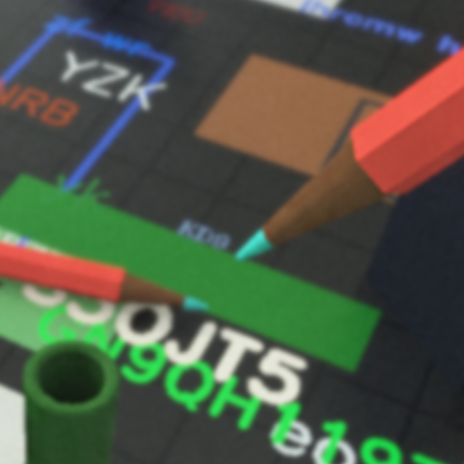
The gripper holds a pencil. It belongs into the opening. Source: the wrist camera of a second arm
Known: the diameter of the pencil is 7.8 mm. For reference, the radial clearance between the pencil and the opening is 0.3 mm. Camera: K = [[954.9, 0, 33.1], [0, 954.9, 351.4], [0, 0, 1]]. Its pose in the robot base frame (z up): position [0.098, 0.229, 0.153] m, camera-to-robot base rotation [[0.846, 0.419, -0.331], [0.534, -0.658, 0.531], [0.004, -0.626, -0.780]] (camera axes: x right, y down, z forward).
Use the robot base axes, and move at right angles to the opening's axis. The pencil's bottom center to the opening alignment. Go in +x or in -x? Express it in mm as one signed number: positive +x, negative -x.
-13.7
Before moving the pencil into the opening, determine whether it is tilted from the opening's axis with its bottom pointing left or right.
Left
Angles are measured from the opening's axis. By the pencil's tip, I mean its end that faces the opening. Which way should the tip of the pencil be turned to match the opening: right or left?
Right
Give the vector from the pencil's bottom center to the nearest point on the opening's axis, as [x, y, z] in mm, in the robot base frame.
[-13.7, -10.7, 0.0]
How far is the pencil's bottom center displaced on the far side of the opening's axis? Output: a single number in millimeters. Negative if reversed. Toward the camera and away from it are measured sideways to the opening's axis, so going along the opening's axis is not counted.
5.0
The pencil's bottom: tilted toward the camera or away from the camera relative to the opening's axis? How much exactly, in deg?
Away, 0.7 deg
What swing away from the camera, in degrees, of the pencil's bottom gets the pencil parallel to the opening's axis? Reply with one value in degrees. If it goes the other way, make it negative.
-0.7
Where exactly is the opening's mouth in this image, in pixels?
[72, 374]
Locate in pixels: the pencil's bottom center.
[239, 257]
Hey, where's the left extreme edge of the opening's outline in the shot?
[38, 369]
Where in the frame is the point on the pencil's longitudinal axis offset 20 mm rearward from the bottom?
[393, 151]
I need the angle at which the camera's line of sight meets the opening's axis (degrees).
37.4 deg
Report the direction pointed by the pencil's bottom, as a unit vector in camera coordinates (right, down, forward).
[-0.56, 0.42, 0.71]
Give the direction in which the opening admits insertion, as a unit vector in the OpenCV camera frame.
[0.00, 0.63, 0.78]
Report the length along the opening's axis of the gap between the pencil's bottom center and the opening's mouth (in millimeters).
18.5 mm
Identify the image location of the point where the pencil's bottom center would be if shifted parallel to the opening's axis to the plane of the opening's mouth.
[213, 363]
